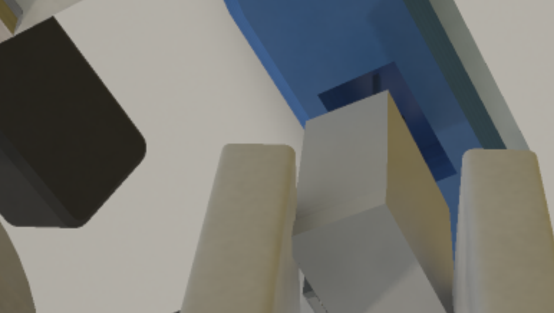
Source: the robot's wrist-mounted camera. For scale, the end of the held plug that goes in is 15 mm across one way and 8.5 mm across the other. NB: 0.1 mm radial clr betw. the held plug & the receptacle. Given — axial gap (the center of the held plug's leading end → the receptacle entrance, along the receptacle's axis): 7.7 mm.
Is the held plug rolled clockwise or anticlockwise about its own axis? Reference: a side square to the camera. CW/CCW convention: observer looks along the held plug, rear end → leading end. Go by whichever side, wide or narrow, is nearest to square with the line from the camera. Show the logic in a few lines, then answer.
Across its leading end, its midline runs from (340, 178) to (419, 149)
Square to the camera, that would run from (335, 163) to (423, 165)
So it's rolled about 25° anticlockwise
Answer: anticlockwise

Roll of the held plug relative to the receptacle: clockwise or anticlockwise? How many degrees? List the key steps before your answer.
Across its leading end, its midline runs from (340, 178) to (419, 149)
Matched to the receptacle, that would run from (340, 180) to (418, 148)
So it's rolled about 2° clockwise
Answer: clockwise, 2 degrees

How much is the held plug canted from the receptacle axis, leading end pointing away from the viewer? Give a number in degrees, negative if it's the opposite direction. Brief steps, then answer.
If it were straight, the held plug would be seen about 35° from end-on
It's seen about 35° from end-on
Its rear end leans 35 - 35 = 0°
Answer: 0

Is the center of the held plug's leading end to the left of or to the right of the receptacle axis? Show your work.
Leading end at (379, 164), receptacle at (388, 135)
Gap along the axis ≈ 7.7 mm
Pushed straight in, it lands at (380, 122)
Its miss has a component of 8.7 px to the left
Scale that way ≈ 9.61 px/mm
Offset = 8.7 / 9.61 = 0.9 mm
Answer: left

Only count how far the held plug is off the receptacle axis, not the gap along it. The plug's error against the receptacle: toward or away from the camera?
Toward

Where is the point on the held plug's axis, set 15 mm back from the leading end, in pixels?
(377, 264)

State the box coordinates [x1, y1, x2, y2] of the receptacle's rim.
[317, 61, 457, 202]

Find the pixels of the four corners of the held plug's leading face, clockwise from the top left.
(306, 119), (387, 88), (449, 206), (371, 233)

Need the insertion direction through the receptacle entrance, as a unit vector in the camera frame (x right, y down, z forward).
[0.03, -0.54, 0.84]

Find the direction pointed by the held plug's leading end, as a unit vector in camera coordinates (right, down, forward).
[0.03, -0.54, 0.84]
